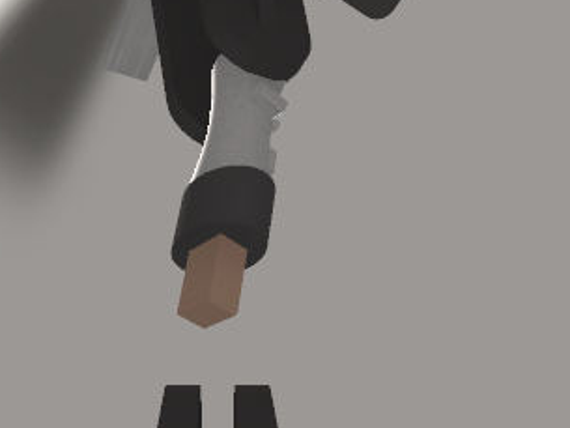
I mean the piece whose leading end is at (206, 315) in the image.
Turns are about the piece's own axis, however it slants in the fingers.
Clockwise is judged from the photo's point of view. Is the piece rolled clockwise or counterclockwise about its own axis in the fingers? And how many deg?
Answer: clockwise, 17°
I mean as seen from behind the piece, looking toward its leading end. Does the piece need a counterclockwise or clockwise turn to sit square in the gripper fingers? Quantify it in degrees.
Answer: clockwise, 17°
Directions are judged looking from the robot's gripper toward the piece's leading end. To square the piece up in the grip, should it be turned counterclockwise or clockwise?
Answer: clockwise
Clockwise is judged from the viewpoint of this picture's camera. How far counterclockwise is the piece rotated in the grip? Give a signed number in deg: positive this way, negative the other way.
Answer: -17
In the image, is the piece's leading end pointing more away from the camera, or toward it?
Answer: toward
